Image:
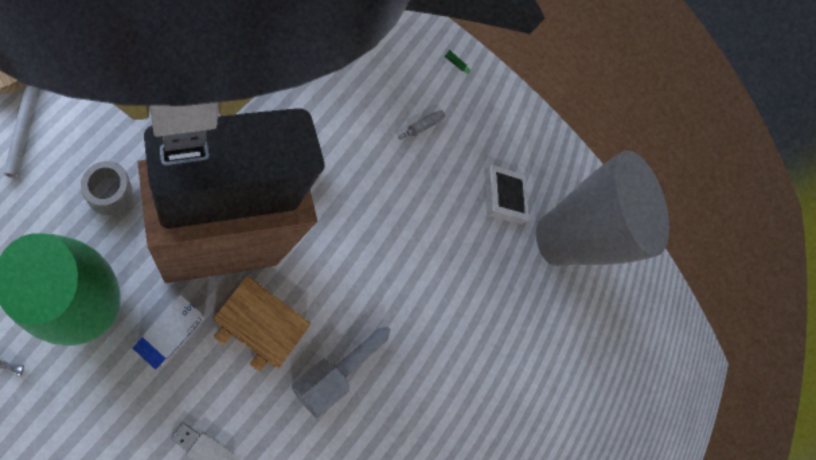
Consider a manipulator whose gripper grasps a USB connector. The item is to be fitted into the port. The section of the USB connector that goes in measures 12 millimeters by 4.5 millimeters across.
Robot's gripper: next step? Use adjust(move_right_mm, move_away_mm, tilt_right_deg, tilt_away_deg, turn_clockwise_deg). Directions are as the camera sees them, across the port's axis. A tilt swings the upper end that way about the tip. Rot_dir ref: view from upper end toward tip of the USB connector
adjust(-0.2, 0.0, -1, 0, 0)

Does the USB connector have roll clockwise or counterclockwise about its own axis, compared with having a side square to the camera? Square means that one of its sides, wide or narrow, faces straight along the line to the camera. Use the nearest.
Counterclockwise

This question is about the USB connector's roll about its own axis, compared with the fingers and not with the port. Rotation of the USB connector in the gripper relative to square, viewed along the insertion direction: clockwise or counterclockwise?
Counterclockwise

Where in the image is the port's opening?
(184, 151)

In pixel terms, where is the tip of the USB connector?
(184, 141)

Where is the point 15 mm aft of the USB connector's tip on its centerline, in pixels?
(183, 115)

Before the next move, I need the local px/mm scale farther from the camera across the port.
2.9

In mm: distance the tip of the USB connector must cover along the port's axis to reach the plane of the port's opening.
6.7 mm

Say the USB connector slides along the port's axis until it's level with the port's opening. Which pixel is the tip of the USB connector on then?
(184, 151)

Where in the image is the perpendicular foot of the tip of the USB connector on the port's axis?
(183, 141)

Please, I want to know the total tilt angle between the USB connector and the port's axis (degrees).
1 degree
